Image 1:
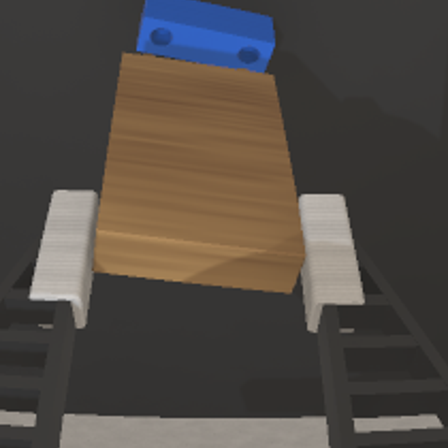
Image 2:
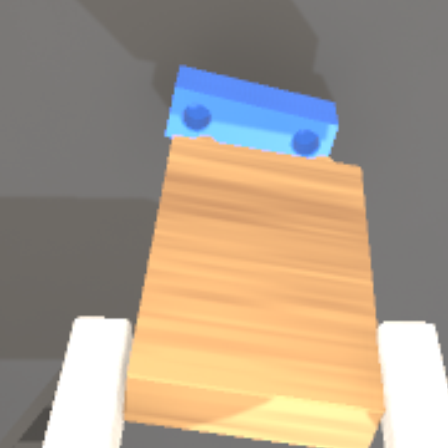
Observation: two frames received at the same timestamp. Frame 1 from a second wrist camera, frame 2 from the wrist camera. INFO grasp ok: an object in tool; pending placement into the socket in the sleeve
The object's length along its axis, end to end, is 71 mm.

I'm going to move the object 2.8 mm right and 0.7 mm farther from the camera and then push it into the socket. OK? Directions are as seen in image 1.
Not yet. Swing the object's rear end 8° farther from the camera, pivoting on its tip. Twist it 4° clockwise, as seen from its rear end. Then make that move, and slide it straight in.

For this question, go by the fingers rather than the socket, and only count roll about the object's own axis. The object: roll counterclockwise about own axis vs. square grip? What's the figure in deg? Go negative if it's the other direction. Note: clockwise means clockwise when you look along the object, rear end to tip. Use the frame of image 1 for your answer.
-10

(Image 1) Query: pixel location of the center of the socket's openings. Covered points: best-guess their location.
[205, 46]

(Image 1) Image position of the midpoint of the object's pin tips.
[194, 68]

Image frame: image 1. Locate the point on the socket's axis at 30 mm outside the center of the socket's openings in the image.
[205, 119]

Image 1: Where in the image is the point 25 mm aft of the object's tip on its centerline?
[195, 121]

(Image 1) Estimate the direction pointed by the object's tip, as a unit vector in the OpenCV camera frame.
[-0.01, -0.63, 0.77]

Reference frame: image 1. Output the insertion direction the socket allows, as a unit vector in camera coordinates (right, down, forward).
[0.01, -0.73, 0.68]

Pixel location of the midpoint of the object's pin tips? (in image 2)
[263, 154]

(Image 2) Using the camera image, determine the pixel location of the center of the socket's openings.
[251, 131]

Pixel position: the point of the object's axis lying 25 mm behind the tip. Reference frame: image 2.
[260, 227]

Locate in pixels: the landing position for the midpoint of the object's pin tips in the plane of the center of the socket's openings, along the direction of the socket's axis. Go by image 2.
[263, 133]

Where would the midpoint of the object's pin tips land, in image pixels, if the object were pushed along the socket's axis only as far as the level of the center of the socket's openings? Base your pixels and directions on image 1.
[195, 44]
